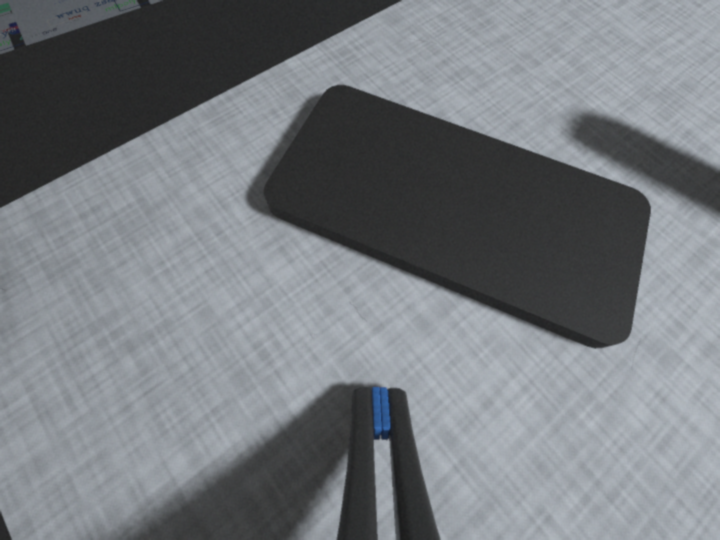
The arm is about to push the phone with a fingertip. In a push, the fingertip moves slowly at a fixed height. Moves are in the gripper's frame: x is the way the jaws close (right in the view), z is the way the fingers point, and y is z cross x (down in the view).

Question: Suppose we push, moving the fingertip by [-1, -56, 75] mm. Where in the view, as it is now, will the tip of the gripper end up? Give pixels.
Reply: [377, 156]

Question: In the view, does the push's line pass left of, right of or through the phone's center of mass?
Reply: Left of it

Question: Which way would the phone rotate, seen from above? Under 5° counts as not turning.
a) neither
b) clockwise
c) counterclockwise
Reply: b
